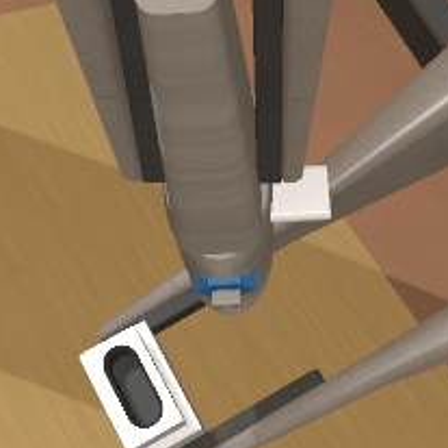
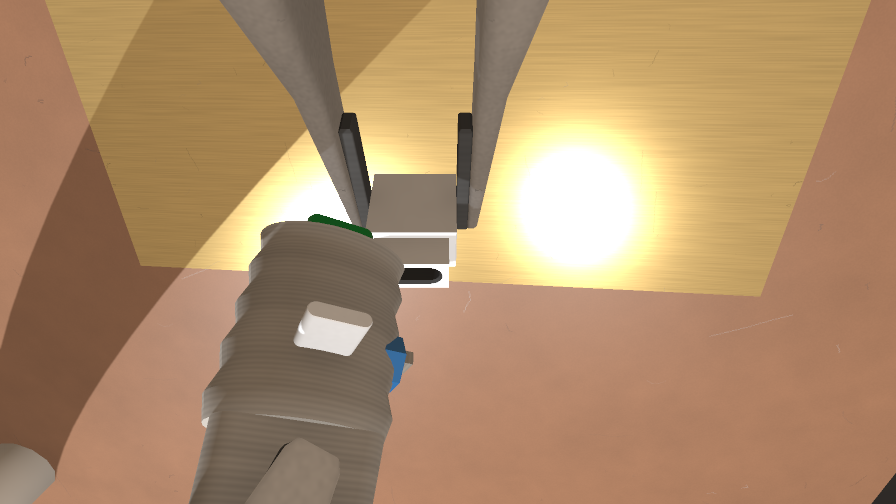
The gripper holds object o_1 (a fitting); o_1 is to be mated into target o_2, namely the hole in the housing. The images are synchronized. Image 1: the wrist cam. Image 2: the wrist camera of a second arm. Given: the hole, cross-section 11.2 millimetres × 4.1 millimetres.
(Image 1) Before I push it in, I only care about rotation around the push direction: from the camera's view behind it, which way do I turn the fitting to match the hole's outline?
Counterclockwise
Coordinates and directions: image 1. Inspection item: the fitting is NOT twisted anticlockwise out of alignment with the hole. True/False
True
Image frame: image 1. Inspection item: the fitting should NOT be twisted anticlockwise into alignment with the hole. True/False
False
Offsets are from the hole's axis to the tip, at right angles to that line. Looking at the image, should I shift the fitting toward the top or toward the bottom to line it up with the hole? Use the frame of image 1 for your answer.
Shift it toward the bottom of the image.
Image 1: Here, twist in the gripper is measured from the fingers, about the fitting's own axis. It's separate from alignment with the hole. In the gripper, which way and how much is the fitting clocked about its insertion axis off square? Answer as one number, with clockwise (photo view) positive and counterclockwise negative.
-4.1°
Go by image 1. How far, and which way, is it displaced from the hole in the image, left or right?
13 mm right
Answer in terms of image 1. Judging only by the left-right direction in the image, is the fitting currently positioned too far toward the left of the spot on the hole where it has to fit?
No
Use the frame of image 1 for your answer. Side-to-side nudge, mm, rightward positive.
-13 mm
